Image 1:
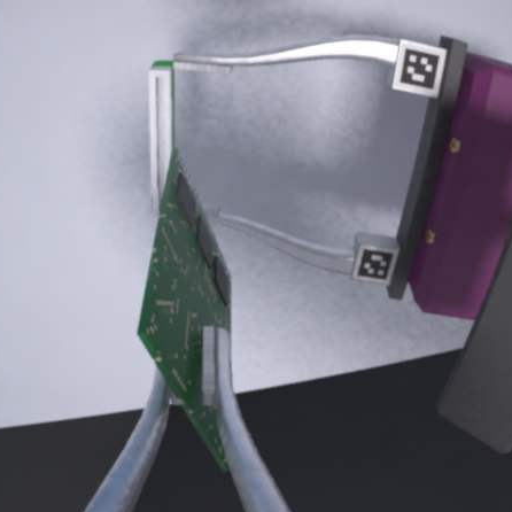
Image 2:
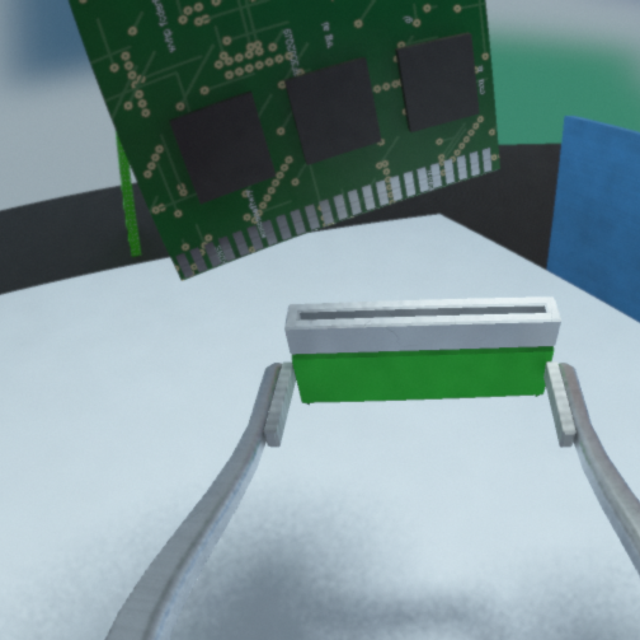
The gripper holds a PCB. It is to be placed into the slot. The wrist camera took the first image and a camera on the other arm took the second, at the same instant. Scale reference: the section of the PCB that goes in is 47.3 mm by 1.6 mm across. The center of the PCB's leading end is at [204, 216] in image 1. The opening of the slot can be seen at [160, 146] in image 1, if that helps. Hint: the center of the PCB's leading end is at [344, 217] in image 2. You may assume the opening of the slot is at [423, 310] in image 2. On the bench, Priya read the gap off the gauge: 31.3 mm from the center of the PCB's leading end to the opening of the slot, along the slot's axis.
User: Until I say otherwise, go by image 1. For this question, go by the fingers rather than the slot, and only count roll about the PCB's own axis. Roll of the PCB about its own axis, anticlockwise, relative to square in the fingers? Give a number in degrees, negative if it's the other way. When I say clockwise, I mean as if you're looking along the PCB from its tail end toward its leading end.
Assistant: +21
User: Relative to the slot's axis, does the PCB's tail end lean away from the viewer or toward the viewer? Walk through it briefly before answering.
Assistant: Leading end at [204, 216]
50 mm back along its center line: [195, 341]
If it were straight, that would be at [203, 317]
The difference has a component of 25.7 px away from the viewer
At about 3.69 px/mm, that's 25.7 / 3.69 = 7.0 mm
Its tail end leans asin(7.0 / 50) = 8° that way, so its leading end points toward the viewer
So: away
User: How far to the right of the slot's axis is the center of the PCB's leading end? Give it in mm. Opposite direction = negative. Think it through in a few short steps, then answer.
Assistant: Leading end at [204, 216], slot at [160, 146]
Gap along the axis ≈ 31.3 mm
Pushed straight in, it lands at [204, 178]
Its miss has a component of 47.2 px to the right
Scale that way ≈ 2.93 px/mm
Offset = 47.2 / 2.93 = 16.1 mm
So: +16.1
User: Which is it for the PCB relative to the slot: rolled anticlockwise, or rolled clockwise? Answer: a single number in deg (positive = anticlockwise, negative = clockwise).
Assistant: +20
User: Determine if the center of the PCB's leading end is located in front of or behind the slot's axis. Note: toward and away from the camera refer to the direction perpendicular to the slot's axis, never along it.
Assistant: behind
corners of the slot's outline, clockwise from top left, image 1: [156, 77], [162, 77], [164, 210], [158, 210]
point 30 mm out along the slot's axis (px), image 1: [152, 177]
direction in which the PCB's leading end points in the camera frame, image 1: [0.06, -0.68, 0.73]
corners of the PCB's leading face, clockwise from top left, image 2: [184, 274], [492, 166], [497, 170], [184, 281]
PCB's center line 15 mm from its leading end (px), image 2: [320, 116]
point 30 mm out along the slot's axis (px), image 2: [424, 171]
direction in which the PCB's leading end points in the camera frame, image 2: [0.13, 0.71, 0.69]
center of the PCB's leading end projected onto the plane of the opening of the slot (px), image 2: [360, 371]
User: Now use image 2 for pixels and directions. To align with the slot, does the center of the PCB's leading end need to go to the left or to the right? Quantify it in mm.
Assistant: 11.9 mm right
